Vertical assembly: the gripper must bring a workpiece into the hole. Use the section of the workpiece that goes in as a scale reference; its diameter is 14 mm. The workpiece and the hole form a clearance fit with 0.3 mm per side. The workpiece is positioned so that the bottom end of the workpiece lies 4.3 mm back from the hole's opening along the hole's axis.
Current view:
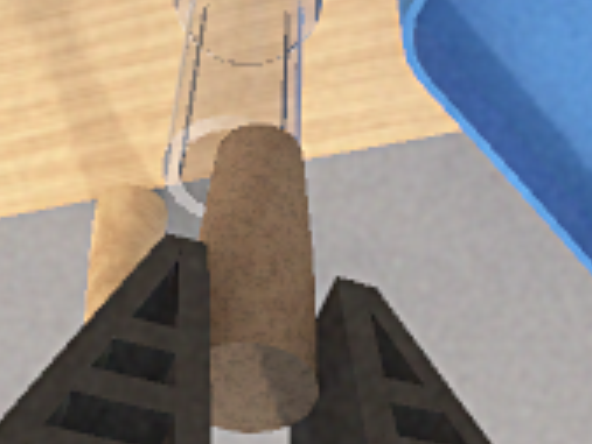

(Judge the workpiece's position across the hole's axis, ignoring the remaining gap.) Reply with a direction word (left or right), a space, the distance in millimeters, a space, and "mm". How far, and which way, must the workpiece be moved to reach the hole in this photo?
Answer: left 3.6 mm
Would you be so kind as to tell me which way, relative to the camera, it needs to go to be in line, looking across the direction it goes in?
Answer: Away from the camera
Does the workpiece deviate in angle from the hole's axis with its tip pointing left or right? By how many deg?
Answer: 0.0°
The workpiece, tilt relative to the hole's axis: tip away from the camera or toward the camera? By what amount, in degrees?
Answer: 0.0°
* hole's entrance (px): (231, 172)
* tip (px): (259, 158)
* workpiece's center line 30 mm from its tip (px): (250, 326)
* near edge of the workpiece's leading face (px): (262, 123)
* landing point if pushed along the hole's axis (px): (261, 138)
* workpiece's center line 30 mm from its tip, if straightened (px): (250, 326)
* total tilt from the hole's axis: 0.0°
